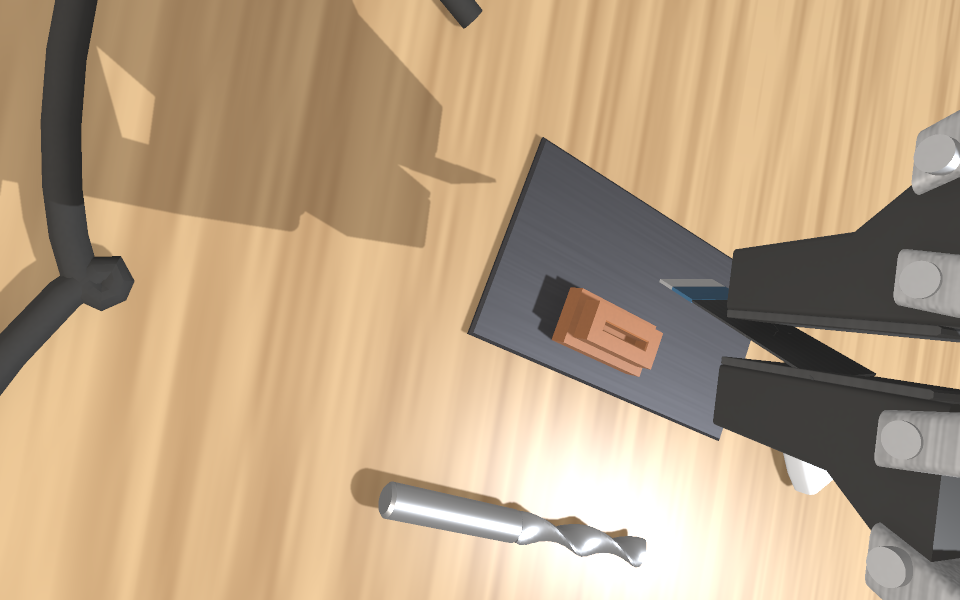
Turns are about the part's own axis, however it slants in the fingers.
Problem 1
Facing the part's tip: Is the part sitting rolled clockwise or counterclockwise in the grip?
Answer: clockwise

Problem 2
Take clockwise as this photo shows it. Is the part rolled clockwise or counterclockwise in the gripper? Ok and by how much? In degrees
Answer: counterclockwise, 8°

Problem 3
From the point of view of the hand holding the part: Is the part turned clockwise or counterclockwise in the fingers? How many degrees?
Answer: counterclockwise, 8°

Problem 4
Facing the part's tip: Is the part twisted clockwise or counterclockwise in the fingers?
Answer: clockwise
